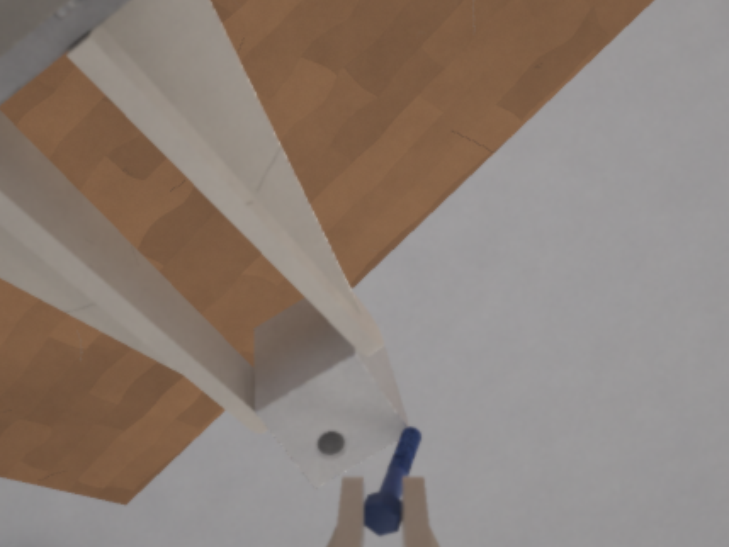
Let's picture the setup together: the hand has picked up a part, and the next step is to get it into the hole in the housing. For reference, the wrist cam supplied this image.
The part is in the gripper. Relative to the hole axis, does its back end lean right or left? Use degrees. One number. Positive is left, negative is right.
22

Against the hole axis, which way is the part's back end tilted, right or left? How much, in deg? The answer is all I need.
left, 22 degrees

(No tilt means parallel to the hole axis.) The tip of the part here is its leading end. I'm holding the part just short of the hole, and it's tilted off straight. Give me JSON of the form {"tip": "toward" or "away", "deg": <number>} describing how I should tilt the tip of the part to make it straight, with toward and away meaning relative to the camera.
{"tip": "toward", "deg": 4}

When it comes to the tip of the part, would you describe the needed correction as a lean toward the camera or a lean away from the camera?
Toward

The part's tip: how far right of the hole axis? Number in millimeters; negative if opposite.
15

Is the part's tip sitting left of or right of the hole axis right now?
right
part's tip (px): [411, 435]
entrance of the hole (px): [331, 445]
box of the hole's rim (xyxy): [317, 433, 344, 456]
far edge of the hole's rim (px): [334, 456]
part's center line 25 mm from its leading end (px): [380, 519]
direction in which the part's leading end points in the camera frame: [0.24, -0.33, 0.92]
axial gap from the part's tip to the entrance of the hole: 2 mm
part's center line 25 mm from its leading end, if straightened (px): [437, 521]
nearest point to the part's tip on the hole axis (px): [332, 450]
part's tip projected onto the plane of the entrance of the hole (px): [410, 429]
